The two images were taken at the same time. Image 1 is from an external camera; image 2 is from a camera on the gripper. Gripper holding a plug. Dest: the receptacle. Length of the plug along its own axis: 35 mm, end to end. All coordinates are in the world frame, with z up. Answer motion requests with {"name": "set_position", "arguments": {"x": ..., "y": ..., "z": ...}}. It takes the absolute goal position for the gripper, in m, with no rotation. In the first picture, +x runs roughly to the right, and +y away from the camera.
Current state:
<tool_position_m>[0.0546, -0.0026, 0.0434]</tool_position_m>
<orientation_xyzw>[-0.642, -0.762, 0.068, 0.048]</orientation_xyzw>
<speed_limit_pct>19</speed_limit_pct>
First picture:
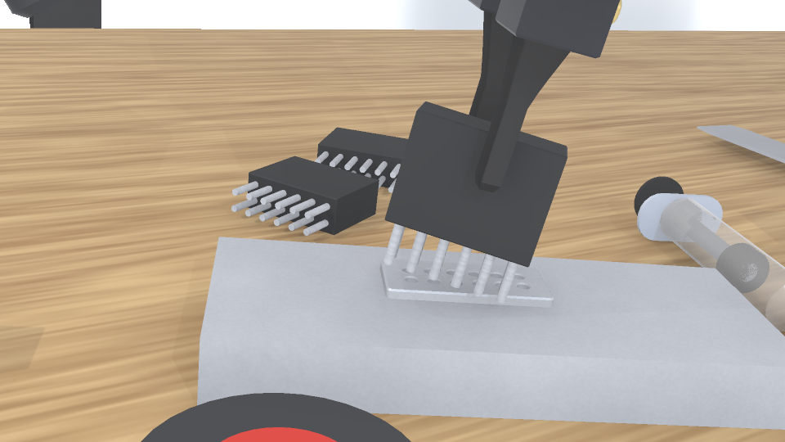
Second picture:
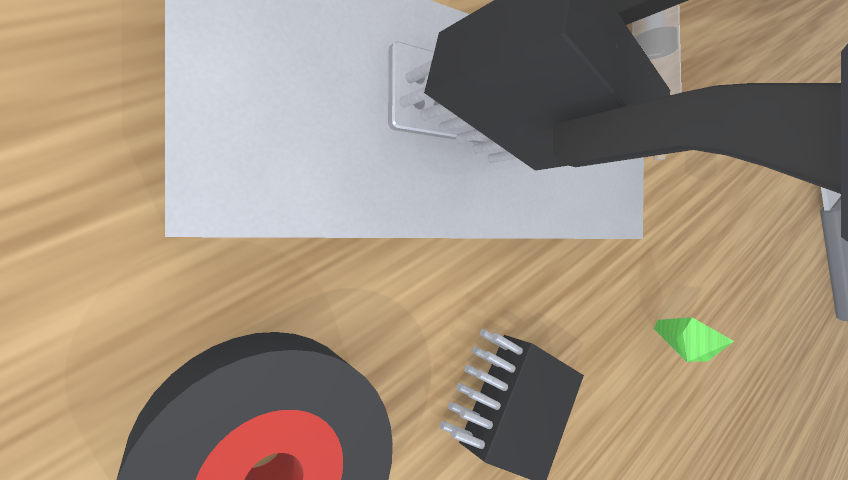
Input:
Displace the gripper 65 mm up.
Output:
{"name": "set_position", "arguments": {"x": 0.0546, "y": -0.0026, "z": 0.1084}}
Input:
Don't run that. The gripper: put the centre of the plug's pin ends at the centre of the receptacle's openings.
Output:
{"name": "set_position", "arguments": {"x": 0.0595, "y": 0.0046, "z": 0.0410}}
